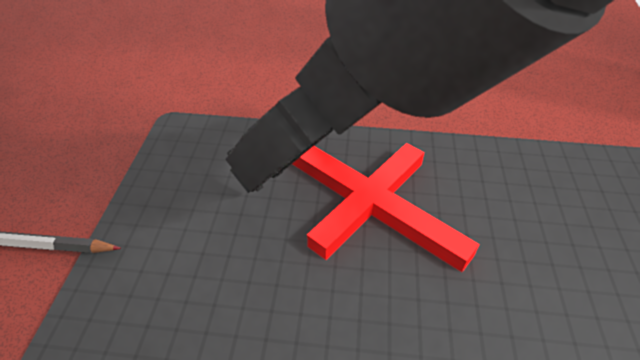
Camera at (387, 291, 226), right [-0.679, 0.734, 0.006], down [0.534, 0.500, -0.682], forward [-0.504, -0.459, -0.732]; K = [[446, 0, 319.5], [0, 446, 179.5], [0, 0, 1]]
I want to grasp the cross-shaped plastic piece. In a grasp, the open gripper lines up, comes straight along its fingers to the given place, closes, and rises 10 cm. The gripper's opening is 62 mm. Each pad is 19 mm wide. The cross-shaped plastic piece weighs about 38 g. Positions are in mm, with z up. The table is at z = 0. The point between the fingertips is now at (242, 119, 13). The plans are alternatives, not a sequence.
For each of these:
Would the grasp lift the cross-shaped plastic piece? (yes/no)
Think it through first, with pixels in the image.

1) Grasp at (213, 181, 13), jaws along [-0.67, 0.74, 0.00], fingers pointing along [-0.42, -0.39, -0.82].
Open fingertips: (328, 174) and (422, 175)
Their height above the table: 13 mm
Way in: clear.
The fingers overlap it by 6 mm from their tips.
They meet a corner or a slope.
That's too steep for friction to hold.
Answer: no

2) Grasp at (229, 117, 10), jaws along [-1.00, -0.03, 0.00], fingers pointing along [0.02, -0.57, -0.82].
Open fingertips: (256, 169) and (317, 124)
Their height above the table: 10 mm
Way in: clear.
The fingers overlap it by 10 mm from their tips.
Width at the pads: 14 mm
Once gripped, the pads press on it head-on.
Weight: about 38 g
Center of mass: (369, 196)
The pads can hold that.
Answer: yes

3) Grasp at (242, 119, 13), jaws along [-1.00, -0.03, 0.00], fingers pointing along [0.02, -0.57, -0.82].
Open fingertips: (244, 177) and (308, 130)
Their height above the table: 13 mm
Way in: clear.
The fingers overlap it by 6 mm from their tips.
Width at the pads: 15 mm
Once gripped, the pads press on it about 10° from head-on.
Weight: about 38 g
Center of mass: (369, 196)
The pads can hold that.
Answer: yes

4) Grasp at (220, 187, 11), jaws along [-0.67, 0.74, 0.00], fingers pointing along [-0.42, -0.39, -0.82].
Open fingertips: (327, 186) and (422, 187)
Their height above the table: 11 mm
Way in: clear.
The fingers overlap it by 8 mm from their tips.
They meet a corner or a slope.
That's too steep for friction to hold.
Answer: no

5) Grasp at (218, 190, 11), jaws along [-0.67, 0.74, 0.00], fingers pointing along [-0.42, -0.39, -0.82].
Open fingertips: (332, 187) and (427, 188)
Their height above the table: 11 mm
Way in: clear.
The fingers overlap it by 8 mm from their tips.
They meet a corner or a slope.
That's too steep for friction to hold.
Answer: no

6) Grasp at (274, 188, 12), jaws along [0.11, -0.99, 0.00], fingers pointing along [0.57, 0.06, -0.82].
Open fingertips: (278, 212) and (363, 264)
Their height above the table: 12 mm
Way in: clear.
The fingers overlap it by 7 mm from their tips.
Width at the pads: 15 mm
Once gripped, the pads press on it about 5° from head-on.
Weight: about 38 g
Center of mass: (369, 196)
The pads can hold that.
Answer: yes
